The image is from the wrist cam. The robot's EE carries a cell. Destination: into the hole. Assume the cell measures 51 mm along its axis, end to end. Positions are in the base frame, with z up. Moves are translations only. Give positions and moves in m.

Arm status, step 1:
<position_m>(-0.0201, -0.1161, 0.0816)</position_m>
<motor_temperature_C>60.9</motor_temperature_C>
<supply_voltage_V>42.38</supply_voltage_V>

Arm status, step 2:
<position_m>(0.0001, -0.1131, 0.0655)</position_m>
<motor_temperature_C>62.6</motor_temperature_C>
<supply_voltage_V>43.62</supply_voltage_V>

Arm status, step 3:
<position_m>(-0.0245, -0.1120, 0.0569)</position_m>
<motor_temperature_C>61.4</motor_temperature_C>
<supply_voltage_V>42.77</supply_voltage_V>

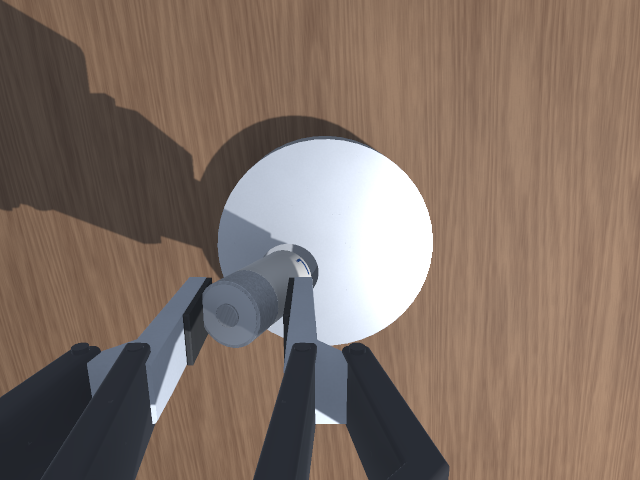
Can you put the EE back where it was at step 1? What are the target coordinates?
(-0.0201, -0.1161, 0.0816)
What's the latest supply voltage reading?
42.77 V
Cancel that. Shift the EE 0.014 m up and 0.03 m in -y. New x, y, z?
(-0.0245, -0.1420, 0.0709)
